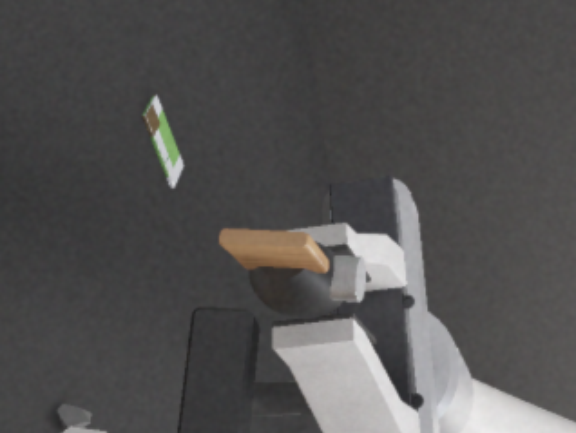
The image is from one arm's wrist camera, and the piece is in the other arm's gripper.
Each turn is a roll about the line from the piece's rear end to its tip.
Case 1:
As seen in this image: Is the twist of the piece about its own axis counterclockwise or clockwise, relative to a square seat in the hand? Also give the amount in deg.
Clockwise, 10°
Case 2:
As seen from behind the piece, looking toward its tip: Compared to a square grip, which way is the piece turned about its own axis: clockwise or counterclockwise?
Counterclockwise
